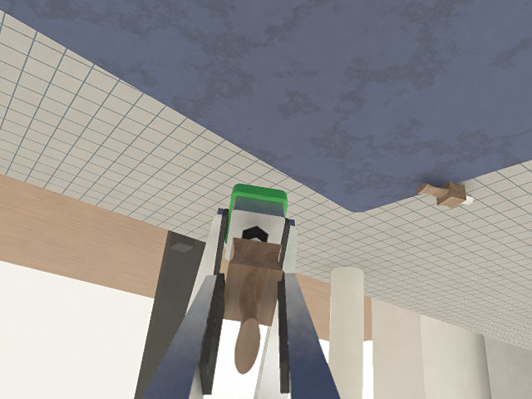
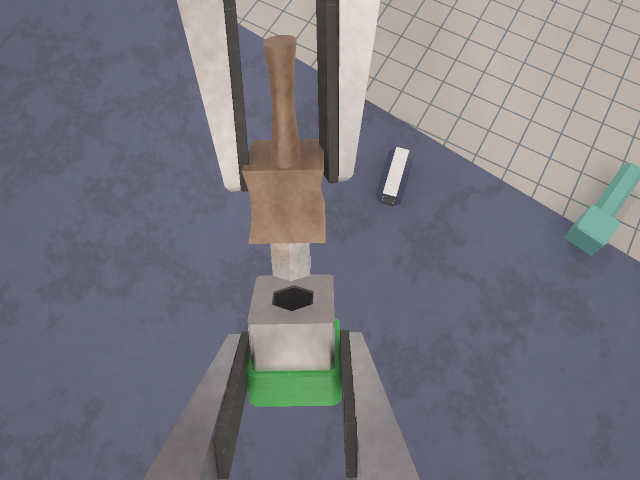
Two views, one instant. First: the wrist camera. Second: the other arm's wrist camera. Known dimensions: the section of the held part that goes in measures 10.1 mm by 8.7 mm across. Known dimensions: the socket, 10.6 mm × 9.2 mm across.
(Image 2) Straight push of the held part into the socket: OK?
Yes. It's lined up and straight, so guide it straight in.
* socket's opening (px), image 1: (254, 239)
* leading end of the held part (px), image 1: (254, 249)
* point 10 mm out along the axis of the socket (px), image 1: (253, 252)
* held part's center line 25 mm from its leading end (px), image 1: (251, 288)
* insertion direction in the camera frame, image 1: [0.01, -0.38, 0.92]
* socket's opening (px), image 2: (292, 297)
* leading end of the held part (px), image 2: (291, 270)
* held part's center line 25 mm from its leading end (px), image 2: (286, 170)
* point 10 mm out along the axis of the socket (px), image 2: (291, 262)
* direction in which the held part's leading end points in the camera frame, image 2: [0.02, 0.89, 0.46]
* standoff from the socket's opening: 8 mm
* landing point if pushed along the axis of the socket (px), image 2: (293, 297)
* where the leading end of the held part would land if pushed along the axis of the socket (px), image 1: (254, 239)
